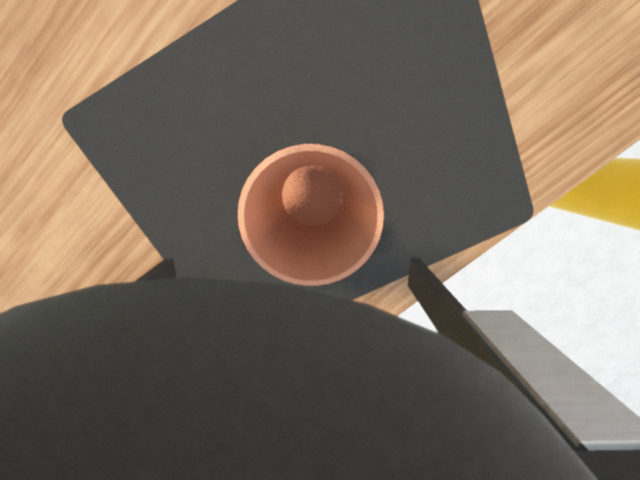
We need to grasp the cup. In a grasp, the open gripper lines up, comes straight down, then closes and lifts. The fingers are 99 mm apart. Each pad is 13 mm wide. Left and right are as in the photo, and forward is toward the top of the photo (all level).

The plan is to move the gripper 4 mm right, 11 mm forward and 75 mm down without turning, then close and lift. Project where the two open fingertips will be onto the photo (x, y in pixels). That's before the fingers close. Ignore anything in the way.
(233, 208) and (381, 208)

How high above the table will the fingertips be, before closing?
64 mm

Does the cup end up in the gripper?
Yes.

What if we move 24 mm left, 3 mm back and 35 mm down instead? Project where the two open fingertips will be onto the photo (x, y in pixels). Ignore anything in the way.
(163, 249) and (343, 248)

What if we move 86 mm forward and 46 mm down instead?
(192, 68) and (396, 68)

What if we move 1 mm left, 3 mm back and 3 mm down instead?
(177, 275) and (403, 274)

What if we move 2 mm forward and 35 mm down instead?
(206, 240) and (388, 240)

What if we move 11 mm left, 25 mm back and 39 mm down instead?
(196, 283) and (365, 282)

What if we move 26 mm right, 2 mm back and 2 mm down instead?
(240, 273) and (465, 272)

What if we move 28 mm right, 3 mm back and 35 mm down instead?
(259, 250) and (439, 249)

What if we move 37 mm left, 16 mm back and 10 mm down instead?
(113, 294) and (322, 293)
